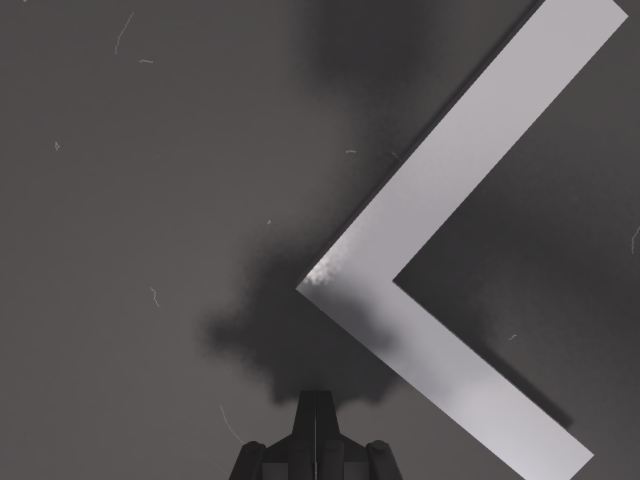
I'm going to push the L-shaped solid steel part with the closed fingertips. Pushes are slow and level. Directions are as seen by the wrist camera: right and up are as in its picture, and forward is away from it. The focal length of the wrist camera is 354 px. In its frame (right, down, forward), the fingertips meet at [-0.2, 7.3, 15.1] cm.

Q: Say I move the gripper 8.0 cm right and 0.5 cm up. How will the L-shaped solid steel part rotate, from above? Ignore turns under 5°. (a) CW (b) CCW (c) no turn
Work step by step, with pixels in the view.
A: The push goes from [315, 410] to [502, 398].
In the view, it goes mostly right.
The center of mass is at [455, 259].
The push's line passes below the center of mass.
Pushing right, below the center of mass, turns it counterclockwise.
Answer: b

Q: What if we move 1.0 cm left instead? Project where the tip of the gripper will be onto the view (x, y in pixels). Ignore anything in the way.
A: [291, 410]
